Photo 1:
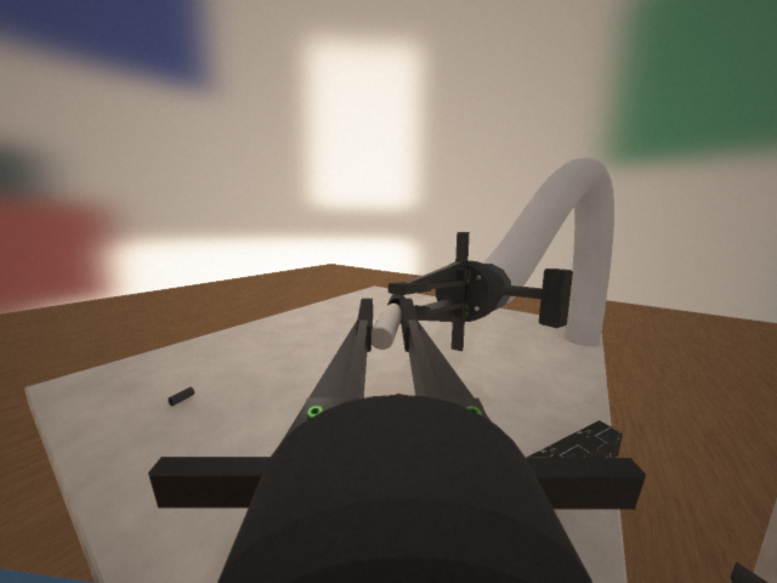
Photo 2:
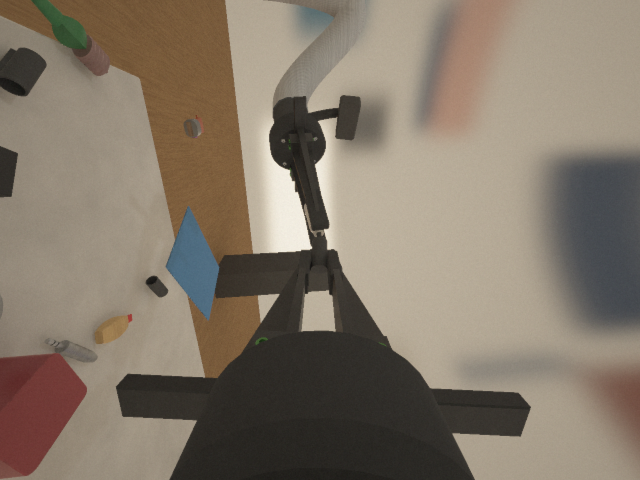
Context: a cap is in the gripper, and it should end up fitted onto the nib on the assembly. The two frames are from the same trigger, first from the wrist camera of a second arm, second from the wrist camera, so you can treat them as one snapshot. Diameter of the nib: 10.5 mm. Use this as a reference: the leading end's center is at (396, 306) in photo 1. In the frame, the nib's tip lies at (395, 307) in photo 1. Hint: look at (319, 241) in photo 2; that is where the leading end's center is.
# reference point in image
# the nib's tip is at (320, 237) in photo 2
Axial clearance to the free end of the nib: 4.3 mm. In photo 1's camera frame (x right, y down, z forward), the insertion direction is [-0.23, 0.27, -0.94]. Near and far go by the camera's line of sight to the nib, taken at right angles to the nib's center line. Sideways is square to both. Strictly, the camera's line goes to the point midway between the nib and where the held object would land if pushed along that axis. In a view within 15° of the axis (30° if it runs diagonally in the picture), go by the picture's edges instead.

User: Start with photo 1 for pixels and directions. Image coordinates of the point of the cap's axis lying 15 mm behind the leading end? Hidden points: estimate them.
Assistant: (397, 303)

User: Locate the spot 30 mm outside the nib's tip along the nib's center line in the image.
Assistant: (401, 293)

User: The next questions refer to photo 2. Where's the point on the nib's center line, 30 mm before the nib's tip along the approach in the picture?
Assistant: (327, 262)

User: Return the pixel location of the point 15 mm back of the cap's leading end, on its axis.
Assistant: (319, 254)

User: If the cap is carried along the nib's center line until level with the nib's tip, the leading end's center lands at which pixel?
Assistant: (318, 237)

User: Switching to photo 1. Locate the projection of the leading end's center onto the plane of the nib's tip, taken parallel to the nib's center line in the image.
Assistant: (395, 308)

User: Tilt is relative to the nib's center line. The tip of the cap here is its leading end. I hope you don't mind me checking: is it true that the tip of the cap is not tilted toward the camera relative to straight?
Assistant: No

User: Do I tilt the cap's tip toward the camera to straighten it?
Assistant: No.

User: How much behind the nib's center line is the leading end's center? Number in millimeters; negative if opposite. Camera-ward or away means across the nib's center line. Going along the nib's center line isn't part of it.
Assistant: 1.2
